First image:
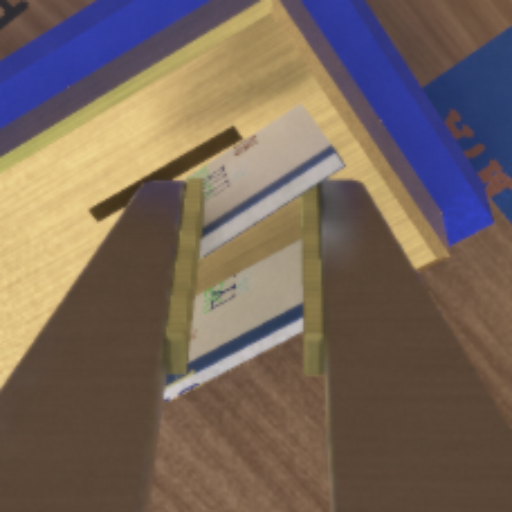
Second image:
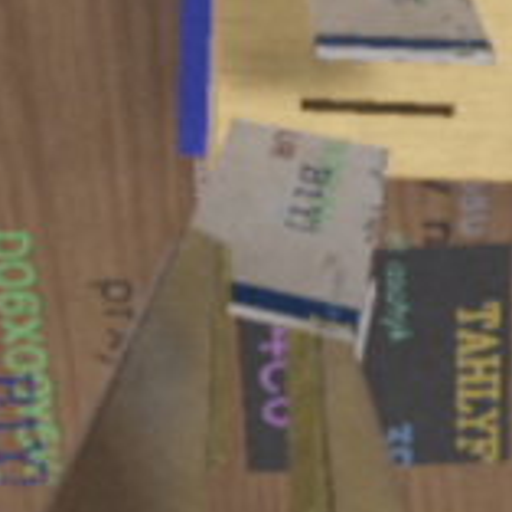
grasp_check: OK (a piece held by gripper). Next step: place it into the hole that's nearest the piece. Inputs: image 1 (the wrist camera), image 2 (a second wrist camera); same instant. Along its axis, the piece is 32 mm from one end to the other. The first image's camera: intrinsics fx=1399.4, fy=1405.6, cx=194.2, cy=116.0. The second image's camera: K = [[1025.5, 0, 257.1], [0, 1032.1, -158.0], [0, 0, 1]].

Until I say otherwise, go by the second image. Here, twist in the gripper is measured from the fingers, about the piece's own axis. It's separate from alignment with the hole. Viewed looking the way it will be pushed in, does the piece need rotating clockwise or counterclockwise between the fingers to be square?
clockwise
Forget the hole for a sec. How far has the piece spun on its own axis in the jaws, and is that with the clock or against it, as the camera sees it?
32 degrees against the clock
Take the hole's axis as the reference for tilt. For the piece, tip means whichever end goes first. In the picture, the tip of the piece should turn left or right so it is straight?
left
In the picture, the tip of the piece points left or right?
right
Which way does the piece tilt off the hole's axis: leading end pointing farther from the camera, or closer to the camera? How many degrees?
Closer, 7 deg
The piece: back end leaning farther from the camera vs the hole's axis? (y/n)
Yes
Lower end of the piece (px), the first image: (227, 160)
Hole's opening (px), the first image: (164, 174)
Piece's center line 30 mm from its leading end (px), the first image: (245, 214)
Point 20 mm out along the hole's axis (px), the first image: (151, 248)
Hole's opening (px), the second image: (377, 107)
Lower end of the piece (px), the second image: (309, 137)
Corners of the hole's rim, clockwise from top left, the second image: (300, 98), (455, 103), (454, 117), (299, 111)
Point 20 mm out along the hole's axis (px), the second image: (393, 186)
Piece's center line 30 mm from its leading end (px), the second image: (263, 301)
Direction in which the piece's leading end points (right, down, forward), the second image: [0.24, -0.43, 0.87]
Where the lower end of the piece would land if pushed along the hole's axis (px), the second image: (307, 108)
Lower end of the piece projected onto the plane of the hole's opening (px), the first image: (229, 133)
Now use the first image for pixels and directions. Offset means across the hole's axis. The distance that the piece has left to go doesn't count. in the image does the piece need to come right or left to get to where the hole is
left
